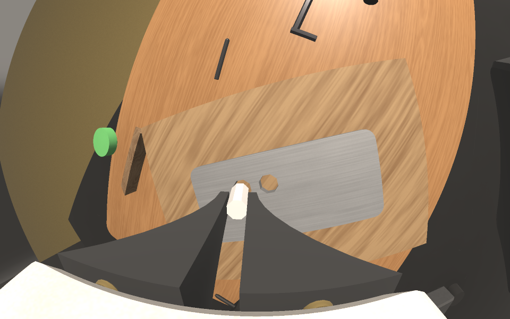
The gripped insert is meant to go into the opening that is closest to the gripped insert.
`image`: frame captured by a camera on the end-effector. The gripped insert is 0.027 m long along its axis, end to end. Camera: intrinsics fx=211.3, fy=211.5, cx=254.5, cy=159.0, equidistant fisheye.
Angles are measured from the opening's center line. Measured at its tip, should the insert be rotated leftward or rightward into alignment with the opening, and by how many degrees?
Rightward, 12°
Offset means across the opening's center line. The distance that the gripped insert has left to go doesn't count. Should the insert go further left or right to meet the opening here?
left
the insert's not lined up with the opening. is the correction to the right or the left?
to the left
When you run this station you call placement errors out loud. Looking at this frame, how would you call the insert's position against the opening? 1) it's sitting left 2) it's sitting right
2
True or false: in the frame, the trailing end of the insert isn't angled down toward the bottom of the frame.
False
